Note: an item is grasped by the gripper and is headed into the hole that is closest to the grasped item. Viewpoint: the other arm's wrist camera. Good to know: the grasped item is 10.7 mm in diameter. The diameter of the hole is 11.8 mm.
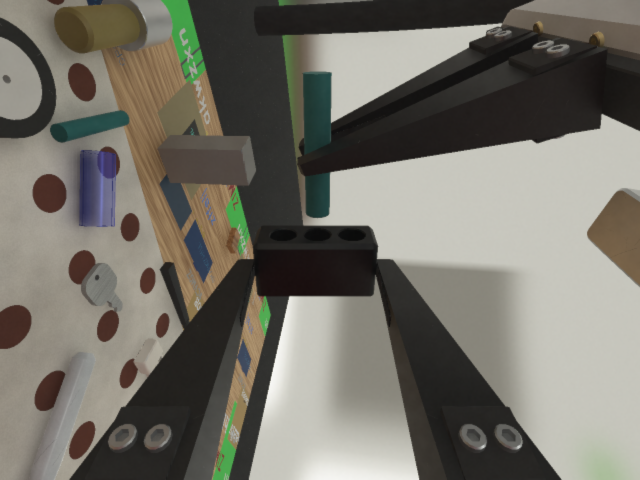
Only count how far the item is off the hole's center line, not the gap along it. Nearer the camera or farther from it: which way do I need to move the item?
Nearer the camera.

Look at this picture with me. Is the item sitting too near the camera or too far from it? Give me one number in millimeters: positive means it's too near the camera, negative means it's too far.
-4.5 mm

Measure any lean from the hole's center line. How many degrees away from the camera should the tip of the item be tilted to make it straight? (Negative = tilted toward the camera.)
-2°
